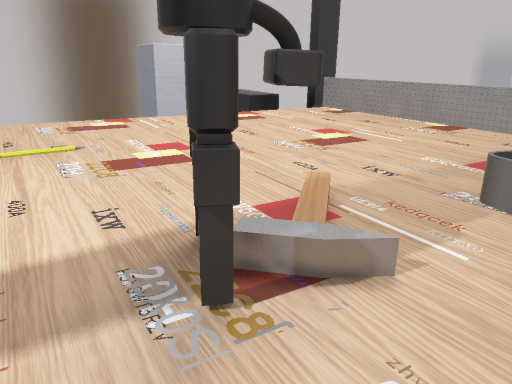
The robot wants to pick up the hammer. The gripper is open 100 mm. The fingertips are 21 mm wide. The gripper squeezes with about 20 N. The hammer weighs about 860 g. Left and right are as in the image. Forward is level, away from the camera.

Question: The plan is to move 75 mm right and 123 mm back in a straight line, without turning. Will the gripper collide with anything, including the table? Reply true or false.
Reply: true
